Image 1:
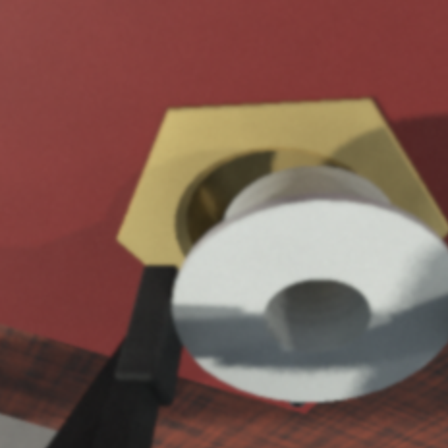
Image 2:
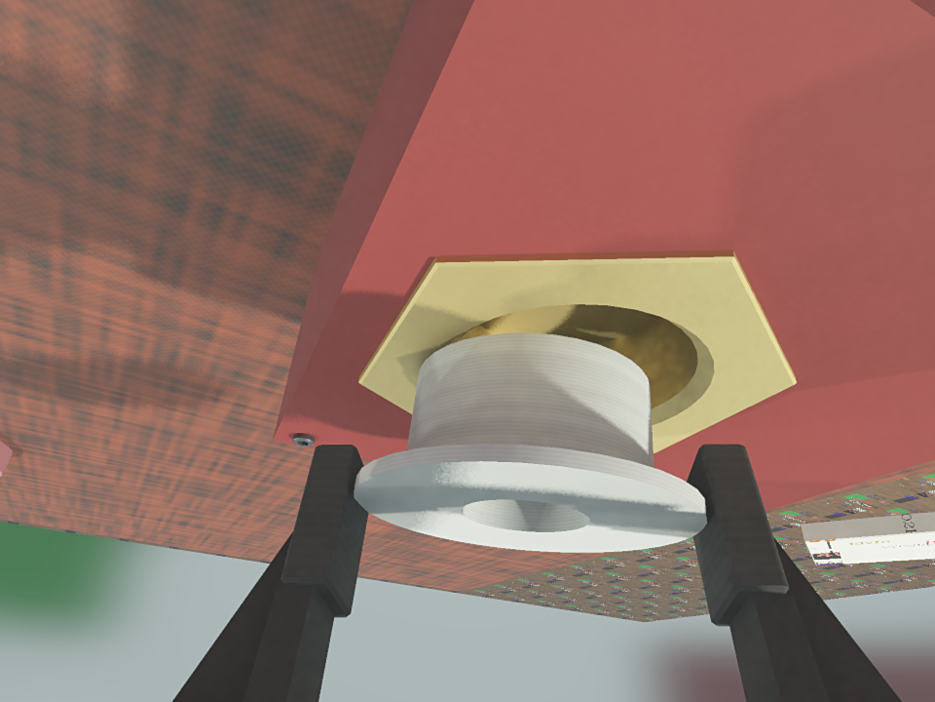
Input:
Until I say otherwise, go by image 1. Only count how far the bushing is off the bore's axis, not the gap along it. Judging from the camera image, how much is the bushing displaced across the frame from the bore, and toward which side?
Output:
6.0 mm toward the right

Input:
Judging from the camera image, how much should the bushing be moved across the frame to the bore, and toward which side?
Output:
6.0 mm toward the left

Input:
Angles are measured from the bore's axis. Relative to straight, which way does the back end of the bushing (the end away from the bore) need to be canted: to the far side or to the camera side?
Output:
Far side

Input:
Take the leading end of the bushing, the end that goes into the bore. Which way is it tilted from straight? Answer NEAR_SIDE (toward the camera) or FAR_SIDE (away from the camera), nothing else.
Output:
FAR_SIDE

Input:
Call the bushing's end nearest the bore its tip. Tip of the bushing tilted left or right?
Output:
Left
